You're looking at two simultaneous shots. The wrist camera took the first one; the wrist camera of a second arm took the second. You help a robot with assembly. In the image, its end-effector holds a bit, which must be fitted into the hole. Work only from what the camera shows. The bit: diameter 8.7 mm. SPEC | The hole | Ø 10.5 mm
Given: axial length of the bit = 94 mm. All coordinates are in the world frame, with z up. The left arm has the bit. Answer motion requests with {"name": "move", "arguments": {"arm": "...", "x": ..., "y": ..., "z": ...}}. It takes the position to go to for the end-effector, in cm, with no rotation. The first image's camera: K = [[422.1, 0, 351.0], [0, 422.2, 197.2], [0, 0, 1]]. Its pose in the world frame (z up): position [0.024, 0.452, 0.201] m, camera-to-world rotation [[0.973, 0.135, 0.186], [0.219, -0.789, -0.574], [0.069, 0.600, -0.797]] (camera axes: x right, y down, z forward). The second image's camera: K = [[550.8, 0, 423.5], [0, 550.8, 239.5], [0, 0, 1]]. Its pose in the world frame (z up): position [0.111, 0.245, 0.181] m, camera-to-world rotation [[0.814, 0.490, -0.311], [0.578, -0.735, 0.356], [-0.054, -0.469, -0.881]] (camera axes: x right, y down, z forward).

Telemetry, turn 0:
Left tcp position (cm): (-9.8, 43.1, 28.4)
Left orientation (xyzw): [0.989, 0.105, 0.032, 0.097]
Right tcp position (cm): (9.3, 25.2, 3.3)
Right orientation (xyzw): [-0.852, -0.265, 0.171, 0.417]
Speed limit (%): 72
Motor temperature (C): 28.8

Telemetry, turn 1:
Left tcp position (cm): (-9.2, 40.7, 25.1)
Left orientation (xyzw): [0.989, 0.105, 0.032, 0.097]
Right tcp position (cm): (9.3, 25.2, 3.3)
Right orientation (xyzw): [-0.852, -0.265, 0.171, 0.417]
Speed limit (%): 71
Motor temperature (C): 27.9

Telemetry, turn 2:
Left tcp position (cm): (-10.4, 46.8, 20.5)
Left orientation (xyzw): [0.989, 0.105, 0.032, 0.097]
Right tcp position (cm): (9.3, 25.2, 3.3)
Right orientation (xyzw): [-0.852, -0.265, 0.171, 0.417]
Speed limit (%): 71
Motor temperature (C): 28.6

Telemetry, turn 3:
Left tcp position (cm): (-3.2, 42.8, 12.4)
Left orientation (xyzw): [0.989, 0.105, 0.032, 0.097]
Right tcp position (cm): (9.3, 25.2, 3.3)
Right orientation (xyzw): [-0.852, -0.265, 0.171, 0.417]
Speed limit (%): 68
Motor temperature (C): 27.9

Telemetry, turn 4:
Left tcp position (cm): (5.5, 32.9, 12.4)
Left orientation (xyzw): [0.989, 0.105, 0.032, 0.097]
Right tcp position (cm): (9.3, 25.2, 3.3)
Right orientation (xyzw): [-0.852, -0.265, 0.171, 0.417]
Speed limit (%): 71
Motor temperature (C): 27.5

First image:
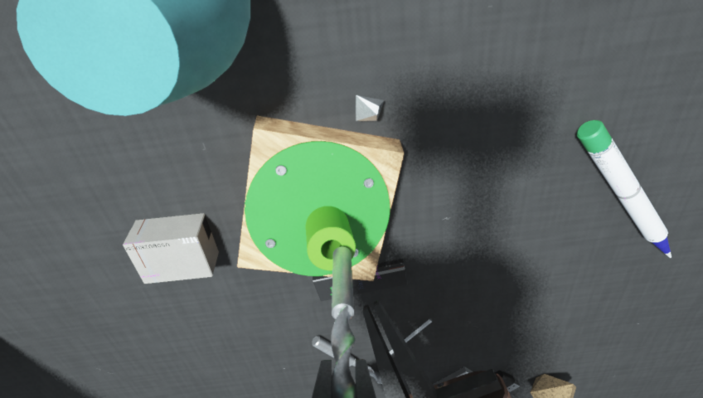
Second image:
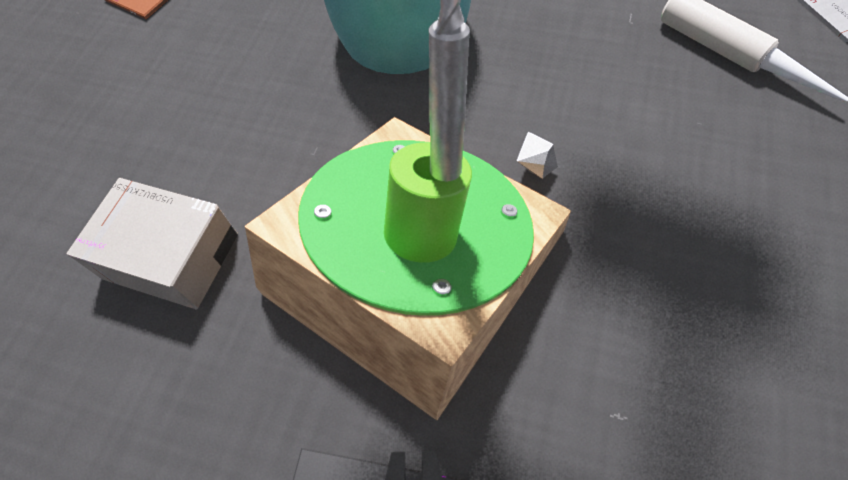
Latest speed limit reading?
71%

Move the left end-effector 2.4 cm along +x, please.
{"name": "move", "arguments": {"arm": "left", "x": 7.9, "y": 32.9, "z": 12.4}}

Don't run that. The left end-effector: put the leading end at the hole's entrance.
{"name": "move", "arguments": {"arm": "left", "x": 5.0, "y": 32.9, "z": 12.2}}

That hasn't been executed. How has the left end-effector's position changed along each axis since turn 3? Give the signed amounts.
(8.7, -9.9, 0.0)
